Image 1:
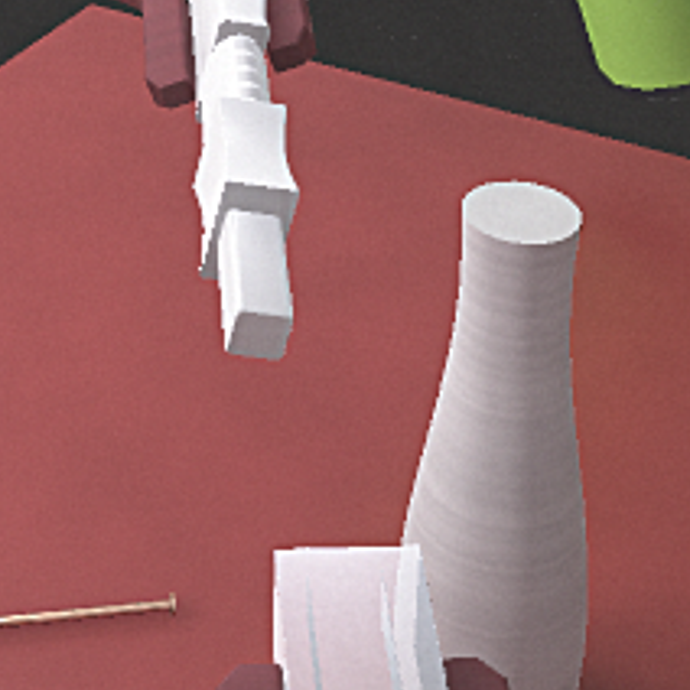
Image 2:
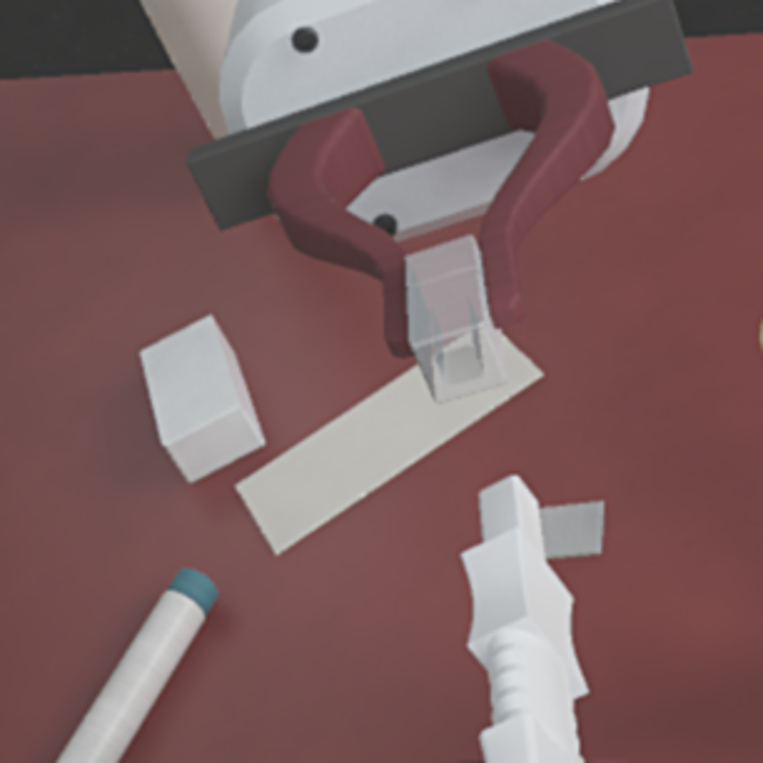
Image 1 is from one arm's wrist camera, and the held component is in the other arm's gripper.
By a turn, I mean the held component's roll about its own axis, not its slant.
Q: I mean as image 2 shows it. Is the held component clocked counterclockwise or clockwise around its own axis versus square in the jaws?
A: counterclockwise
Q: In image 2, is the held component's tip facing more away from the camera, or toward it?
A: away
